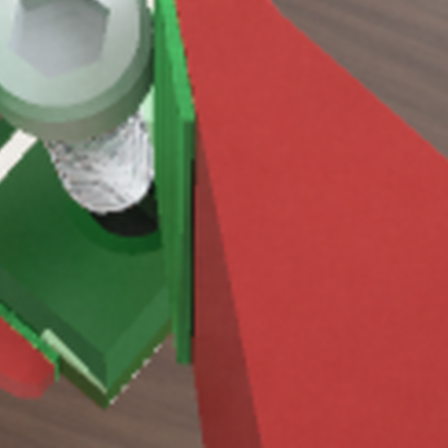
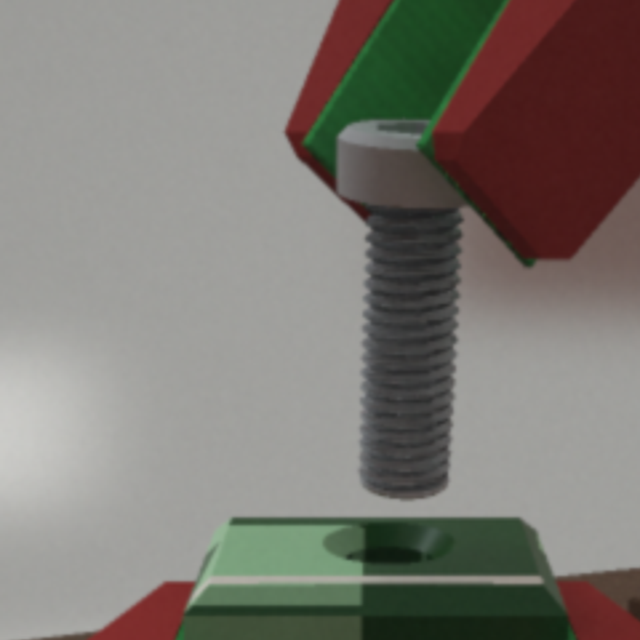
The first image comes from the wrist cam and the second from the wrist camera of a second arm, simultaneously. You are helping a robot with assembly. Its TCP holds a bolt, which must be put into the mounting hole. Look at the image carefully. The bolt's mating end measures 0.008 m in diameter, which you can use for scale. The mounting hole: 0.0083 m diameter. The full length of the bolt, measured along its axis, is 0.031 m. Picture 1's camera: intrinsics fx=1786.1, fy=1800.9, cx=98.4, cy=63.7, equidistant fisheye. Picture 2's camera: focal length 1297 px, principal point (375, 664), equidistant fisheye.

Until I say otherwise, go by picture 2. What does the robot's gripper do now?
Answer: Swing the bolt's rear end 8° away from the camera, pivoting on its tip. Move the bolt 1.3 mm left and 1.7 mm away from the camera. Then push it straight in.
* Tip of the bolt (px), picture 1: (108, 167)
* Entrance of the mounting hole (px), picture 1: (131, 186)
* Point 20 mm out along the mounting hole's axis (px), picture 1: (139, 125)
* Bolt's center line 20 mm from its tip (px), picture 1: (78, 83)
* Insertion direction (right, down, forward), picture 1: [-0.01, 0.29, 0.96]
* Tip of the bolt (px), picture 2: (403, 482)
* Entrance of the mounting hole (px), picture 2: (389, 542)
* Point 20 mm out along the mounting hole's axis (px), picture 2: (389, 319)
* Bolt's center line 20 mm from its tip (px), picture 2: (412, 256)
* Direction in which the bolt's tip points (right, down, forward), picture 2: [-0.03, 0.85, 0.52]
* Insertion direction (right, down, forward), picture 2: [0.00, 0.92, 0.40]
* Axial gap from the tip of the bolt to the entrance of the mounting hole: 6.0 mm
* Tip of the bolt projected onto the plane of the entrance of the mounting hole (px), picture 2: (403, 548)
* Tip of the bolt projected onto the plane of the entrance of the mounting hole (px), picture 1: (106, 183)
